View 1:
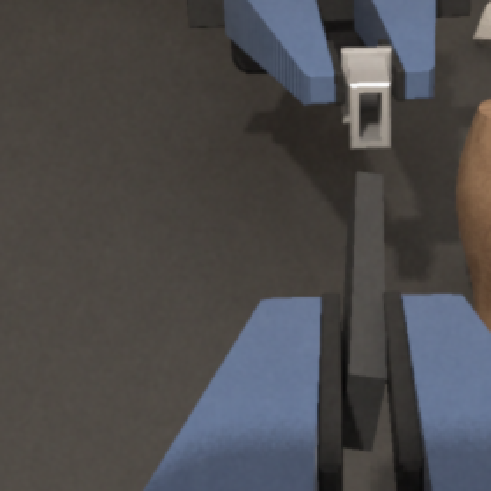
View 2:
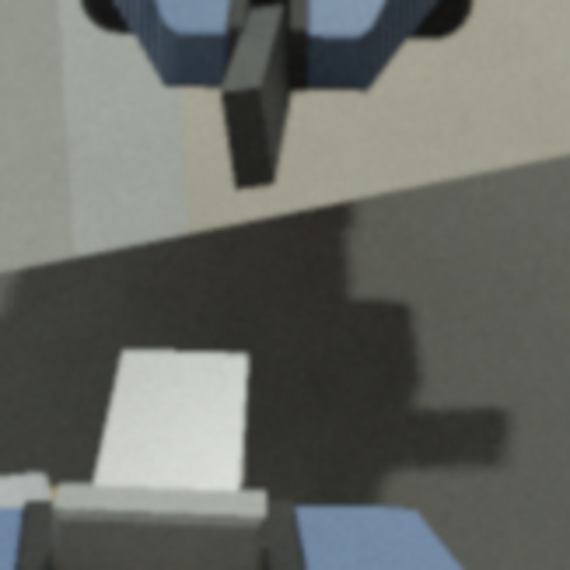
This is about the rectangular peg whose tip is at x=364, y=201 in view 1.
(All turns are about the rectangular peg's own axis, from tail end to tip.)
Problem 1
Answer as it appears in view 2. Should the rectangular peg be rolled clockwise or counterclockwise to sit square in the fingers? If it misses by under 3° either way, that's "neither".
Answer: Clockwise
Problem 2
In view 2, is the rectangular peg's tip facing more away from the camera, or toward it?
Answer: Toward
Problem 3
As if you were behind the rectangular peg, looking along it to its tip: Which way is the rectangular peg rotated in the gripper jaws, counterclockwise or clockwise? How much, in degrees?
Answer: Clockwise, 10°
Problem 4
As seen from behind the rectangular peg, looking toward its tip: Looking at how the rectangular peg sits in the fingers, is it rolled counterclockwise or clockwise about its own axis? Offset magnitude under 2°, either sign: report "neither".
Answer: Clockwise
